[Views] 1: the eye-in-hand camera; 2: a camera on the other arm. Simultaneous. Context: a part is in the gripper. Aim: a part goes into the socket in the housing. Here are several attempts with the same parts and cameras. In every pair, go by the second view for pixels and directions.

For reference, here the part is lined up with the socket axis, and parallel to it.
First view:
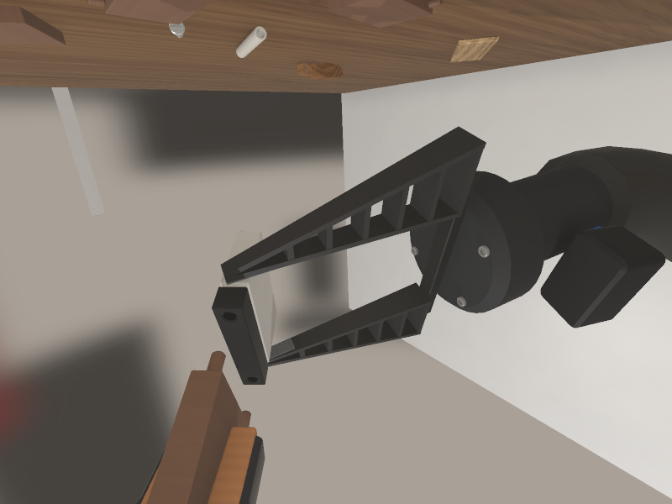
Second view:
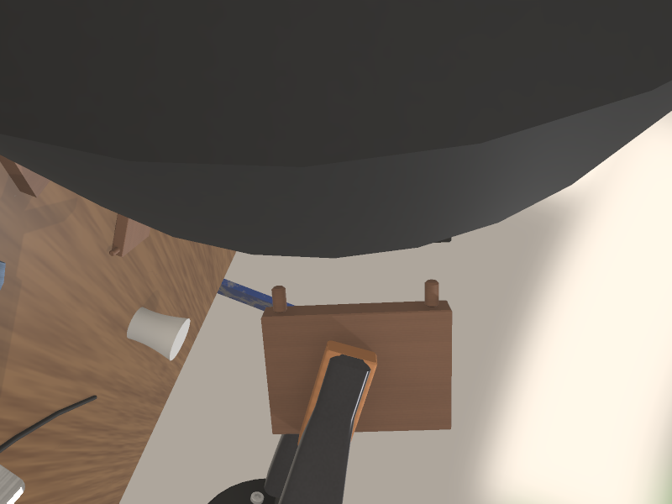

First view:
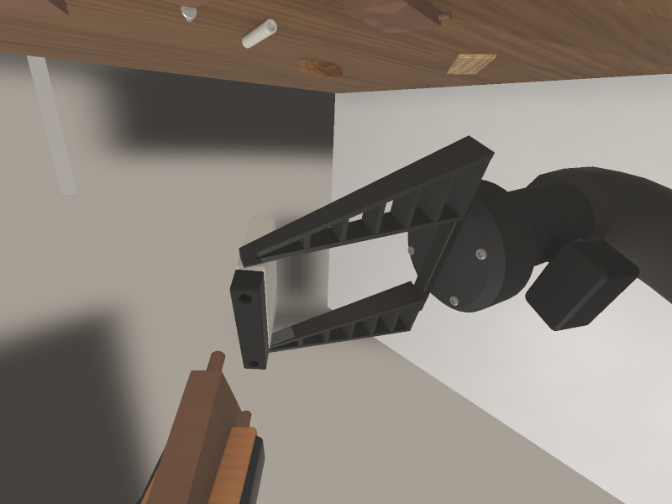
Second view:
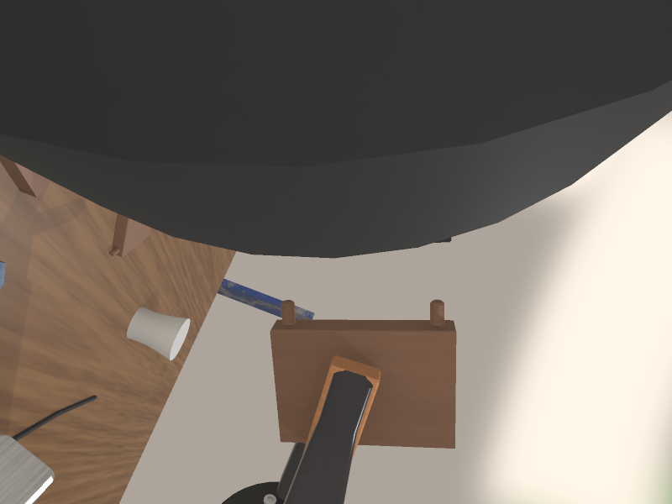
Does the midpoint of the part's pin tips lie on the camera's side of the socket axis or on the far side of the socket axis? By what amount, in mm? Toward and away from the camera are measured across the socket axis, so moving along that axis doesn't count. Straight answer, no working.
Far side, 1.8 mm
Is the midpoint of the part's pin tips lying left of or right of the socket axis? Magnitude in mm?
Right, 1.6 mm
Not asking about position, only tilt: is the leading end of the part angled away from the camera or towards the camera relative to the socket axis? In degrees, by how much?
0°
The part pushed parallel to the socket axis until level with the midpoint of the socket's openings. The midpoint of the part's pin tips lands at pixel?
(358, 240)

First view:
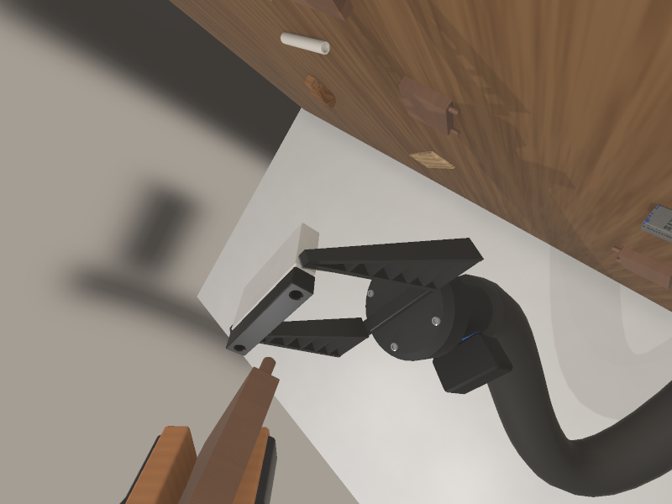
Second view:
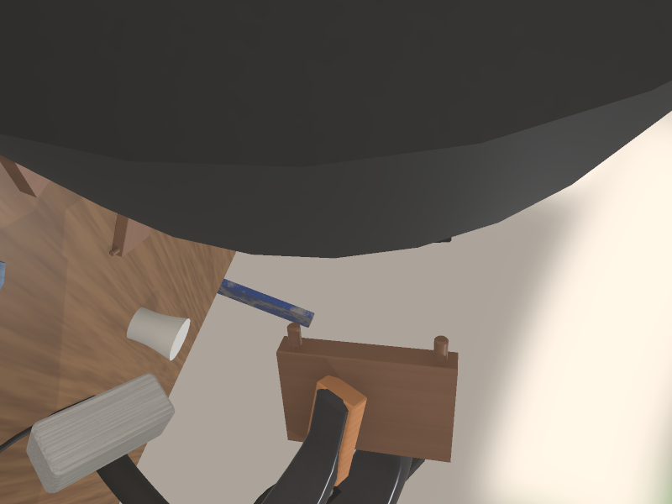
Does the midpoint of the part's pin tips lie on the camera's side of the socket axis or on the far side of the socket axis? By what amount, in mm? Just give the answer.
0.0 mm
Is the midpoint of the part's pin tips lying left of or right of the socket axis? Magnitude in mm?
Right, 2.6 mm
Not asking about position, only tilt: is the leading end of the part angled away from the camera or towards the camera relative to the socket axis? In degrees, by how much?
Towards, 13°
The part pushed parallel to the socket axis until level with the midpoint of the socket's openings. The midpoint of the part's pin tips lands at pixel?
(361, 241)
